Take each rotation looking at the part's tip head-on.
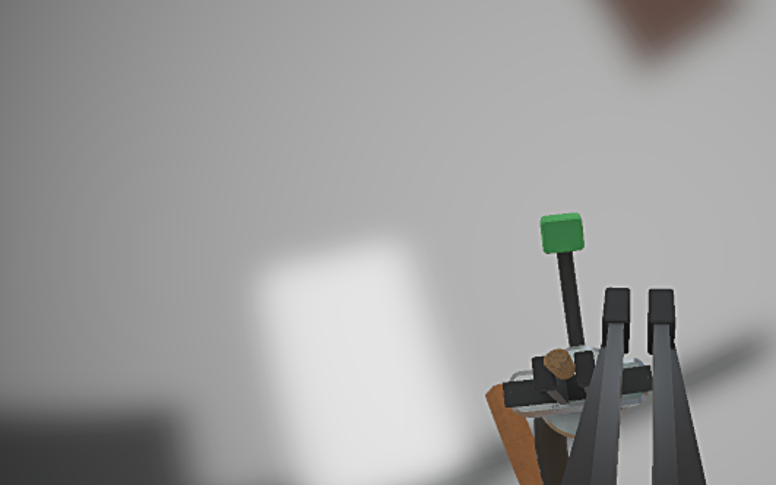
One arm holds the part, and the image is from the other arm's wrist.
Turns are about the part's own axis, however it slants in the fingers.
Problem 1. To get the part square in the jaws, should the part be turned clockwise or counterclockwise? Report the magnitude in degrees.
Clockwise, 16 deg
